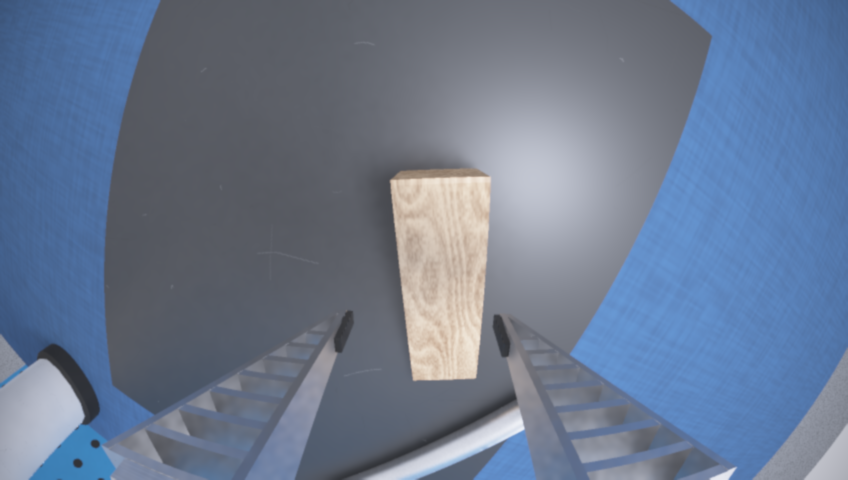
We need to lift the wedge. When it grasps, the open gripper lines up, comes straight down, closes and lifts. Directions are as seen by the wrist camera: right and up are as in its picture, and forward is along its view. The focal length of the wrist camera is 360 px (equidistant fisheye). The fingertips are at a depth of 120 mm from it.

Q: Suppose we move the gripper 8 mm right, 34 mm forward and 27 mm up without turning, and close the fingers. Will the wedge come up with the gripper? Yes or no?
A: Yes

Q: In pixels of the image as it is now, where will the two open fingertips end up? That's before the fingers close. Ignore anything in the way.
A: (386, 239) and (497, 241)

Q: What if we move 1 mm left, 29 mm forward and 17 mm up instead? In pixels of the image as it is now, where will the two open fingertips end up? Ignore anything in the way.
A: (365, 262) and (479, 265)

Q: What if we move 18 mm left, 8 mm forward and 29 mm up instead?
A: (309, 233) and (438, 235)

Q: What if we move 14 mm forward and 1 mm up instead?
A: (360, 307) and (486, 310)

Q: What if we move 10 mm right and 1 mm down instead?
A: (381, 320) and (520, 322)

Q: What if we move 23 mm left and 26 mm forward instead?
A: (313, 302) and (426, 307)

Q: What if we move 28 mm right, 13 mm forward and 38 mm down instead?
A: (433, 401) and (548, 398)

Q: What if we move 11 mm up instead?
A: (354, 286) and (494, 289)

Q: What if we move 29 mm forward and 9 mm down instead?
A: (367, 322) and (479, 325)
